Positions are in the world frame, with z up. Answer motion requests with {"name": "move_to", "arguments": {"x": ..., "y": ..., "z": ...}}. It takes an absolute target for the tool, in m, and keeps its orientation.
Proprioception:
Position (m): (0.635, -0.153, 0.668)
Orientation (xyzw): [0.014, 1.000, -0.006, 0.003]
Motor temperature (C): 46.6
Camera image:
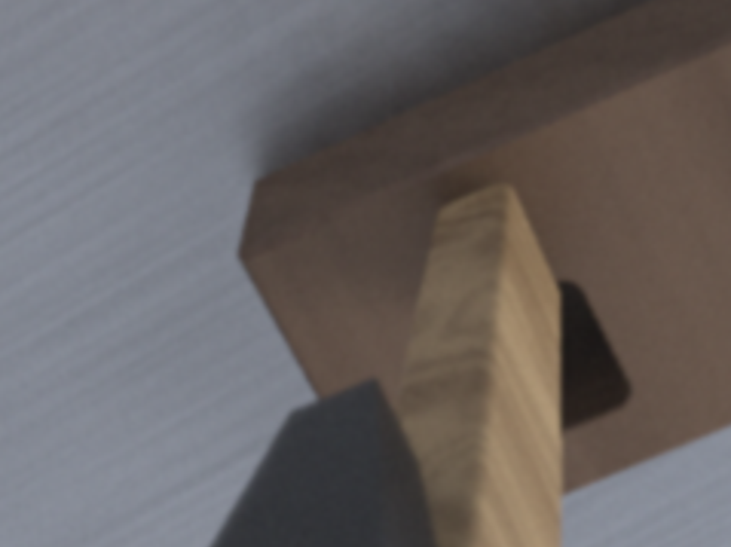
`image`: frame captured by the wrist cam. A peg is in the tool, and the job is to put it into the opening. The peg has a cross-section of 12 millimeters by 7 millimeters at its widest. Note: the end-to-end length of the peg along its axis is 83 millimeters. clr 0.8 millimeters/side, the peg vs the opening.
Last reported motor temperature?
46.6 C
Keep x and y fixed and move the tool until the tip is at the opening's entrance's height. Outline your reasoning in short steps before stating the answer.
Now at (0.635, -0.153, 0.668)
Move by (0.000, 0.000, -0.001)
x: 0.635 + 0.000 = 0.635
y: -0.153 + 0.000 = -0.153
z: 0.668 - 0.001 = 0.667
Final answer: {"name": "move_to", "arguments": {"x": 0.635, "y": -0.153, "z": 0.667}}
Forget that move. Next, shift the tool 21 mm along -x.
{"name": "move_to", "arguments": {"x": 0.614, "y": -0.153, "z": 0.668}}
